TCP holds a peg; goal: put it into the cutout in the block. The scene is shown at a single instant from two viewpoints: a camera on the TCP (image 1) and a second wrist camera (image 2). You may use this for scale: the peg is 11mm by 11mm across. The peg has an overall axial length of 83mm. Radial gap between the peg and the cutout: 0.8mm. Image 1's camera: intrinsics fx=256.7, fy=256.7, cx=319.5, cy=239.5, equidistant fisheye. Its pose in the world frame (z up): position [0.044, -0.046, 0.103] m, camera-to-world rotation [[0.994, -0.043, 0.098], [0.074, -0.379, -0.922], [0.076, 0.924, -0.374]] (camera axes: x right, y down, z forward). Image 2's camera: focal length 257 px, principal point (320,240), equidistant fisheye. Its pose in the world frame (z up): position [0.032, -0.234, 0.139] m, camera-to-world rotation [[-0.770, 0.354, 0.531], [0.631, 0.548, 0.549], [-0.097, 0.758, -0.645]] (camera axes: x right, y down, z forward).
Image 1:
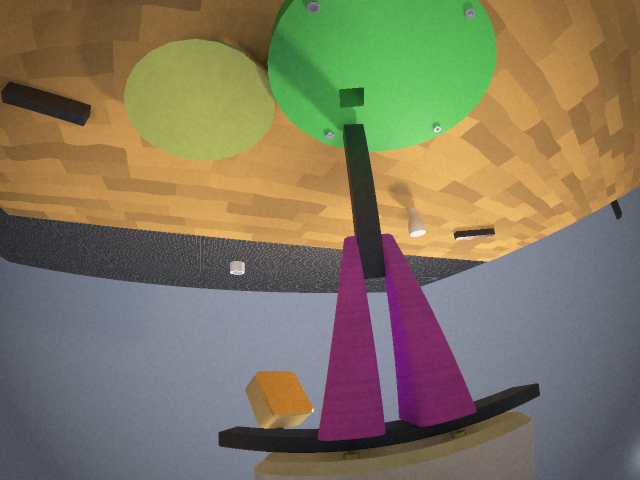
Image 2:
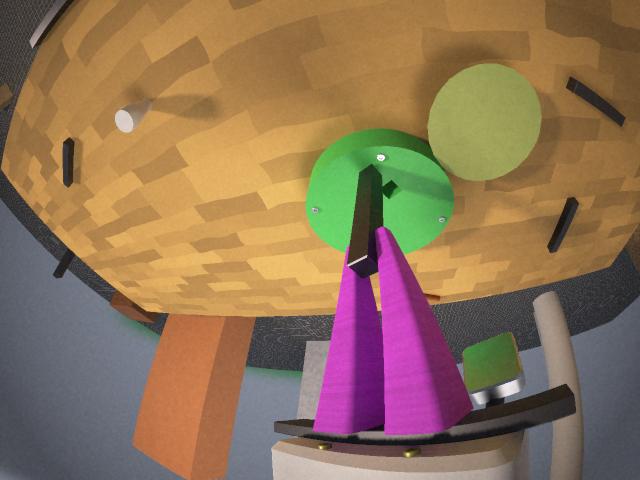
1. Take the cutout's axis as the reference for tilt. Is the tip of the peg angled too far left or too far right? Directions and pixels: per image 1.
Too far right
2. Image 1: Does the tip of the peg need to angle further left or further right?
Further left
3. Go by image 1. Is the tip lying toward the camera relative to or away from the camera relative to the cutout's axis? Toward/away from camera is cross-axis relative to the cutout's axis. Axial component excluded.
away
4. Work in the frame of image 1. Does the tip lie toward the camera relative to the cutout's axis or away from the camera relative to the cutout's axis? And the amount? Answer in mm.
away, 21 mm
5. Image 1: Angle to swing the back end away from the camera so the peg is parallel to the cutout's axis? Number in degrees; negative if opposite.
-7
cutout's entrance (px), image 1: (351,97)
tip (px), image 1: (352,129)
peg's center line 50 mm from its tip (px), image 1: (364,210)
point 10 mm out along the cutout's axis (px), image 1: (355,109)
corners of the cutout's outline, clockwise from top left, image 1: (339,89), (364,87), (363,105), (340,108)
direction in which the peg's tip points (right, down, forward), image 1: [-0.06, -0.97, 0.24]
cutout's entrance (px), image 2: (390,189)
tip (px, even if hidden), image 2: (370,173)
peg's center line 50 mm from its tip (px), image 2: (368,219)
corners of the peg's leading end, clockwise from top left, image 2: (360,172), (371,164), (380,174), (369,182)
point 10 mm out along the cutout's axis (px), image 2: (391,198)
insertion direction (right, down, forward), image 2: [0.10, -0.76, 0.65]
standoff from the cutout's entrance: 2 mm
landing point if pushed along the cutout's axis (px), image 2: (370,171)
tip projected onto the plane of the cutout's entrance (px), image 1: (352,127)
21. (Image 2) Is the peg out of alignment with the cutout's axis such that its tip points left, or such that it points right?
right
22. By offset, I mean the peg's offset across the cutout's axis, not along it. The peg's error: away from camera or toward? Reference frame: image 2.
Toward the camera.
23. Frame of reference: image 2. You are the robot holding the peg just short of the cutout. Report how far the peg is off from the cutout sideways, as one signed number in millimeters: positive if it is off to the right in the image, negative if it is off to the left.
-12 mm
